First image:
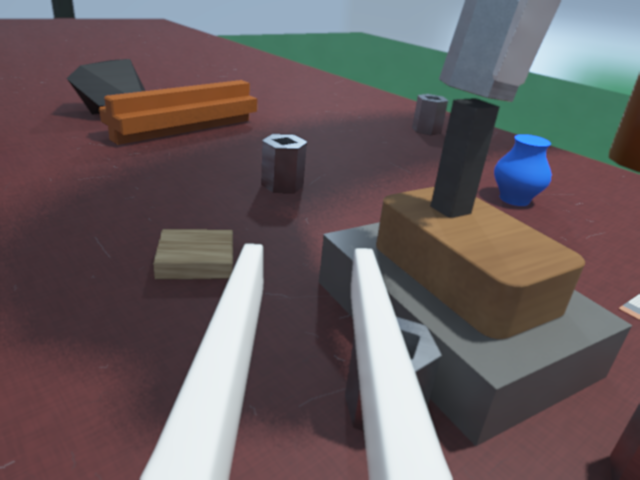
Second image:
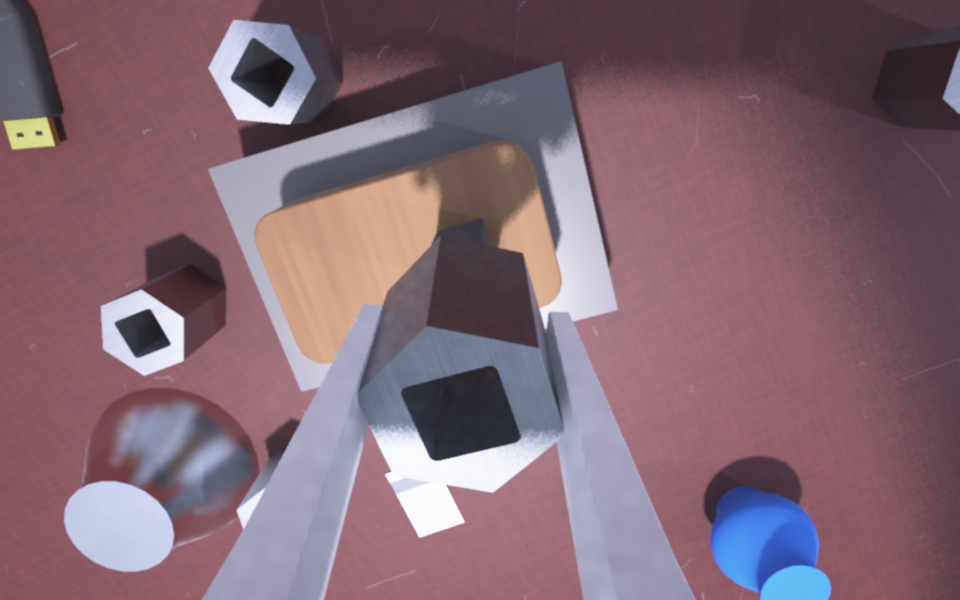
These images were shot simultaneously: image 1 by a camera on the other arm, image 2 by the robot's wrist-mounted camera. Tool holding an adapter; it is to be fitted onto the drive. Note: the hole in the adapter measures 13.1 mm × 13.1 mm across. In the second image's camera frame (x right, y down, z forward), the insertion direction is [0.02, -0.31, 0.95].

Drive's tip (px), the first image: (476, 103)
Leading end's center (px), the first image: (474, 90)
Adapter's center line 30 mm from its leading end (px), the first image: (506, 4)
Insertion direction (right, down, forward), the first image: [-0.09, 0.87, 0.49]
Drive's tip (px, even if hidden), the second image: (456, 302)
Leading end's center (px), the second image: (466, 306)
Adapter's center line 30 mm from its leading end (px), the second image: (462, 410)
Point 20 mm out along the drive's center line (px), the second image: (449, 343)
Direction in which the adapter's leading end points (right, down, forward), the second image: [0.00, -0.46, 0.89]
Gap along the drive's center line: 4.1 mm
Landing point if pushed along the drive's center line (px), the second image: (467, 299)
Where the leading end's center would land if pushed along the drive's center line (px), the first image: (472, 101)

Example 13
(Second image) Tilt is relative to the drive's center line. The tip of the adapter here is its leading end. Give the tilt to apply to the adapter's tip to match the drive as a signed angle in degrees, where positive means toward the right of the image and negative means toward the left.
+2°

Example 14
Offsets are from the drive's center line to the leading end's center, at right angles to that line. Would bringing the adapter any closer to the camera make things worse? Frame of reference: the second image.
Yes

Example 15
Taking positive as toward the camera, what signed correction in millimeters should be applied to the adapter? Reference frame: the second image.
-0.9 mm

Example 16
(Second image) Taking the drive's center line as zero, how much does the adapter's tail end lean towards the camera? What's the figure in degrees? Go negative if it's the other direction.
-9

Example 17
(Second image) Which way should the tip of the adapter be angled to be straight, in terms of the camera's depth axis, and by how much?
Away from the camera, 9°

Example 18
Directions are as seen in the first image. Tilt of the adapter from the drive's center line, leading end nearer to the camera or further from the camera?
Nearer

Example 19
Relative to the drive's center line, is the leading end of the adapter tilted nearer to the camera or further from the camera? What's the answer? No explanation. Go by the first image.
Nearer

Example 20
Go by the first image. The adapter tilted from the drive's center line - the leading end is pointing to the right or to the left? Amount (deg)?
Left, 7°

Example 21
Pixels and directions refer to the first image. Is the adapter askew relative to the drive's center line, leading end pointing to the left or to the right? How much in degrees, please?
Left, 7°

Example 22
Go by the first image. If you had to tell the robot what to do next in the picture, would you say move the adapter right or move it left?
I'd say move it right.

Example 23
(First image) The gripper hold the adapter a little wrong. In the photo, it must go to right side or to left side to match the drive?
Right side
